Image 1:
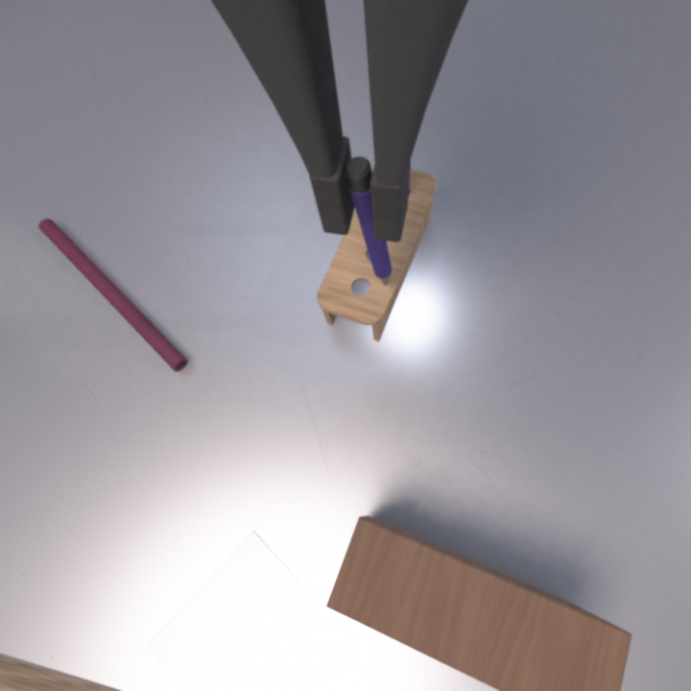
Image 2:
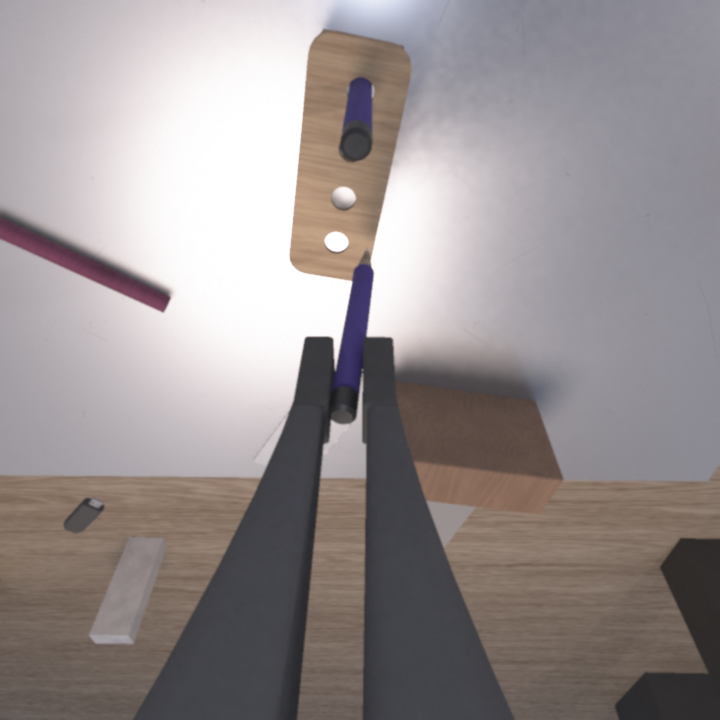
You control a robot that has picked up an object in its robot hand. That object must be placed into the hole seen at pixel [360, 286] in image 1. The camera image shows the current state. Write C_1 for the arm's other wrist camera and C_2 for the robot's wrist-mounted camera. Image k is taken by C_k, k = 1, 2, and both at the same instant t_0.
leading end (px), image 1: (387, 287)
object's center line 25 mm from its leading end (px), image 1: (380, 262)
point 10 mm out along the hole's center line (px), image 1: (359, 276)
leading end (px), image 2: (368, 247)
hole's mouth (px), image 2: (336, 243)
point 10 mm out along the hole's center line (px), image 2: (334, 255)
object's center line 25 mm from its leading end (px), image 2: (362, 284)
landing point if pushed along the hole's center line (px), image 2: (368, 243)
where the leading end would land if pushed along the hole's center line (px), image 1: (387, 290)
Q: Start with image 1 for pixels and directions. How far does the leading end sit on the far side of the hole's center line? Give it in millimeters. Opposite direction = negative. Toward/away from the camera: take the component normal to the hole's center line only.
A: -3.4
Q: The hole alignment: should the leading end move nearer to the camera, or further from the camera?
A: further
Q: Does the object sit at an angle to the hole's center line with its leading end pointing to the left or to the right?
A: right
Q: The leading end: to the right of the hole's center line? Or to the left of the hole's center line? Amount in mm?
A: 11.7 mm right
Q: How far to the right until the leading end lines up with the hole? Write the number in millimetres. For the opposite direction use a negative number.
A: -11.7
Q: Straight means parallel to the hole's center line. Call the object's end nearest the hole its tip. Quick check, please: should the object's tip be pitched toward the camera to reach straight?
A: Yes
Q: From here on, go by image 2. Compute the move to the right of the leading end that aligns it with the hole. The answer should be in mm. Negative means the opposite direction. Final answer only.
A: -12.2
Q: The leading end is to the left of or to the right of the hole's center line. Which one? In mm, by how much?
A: 12.2 mm right
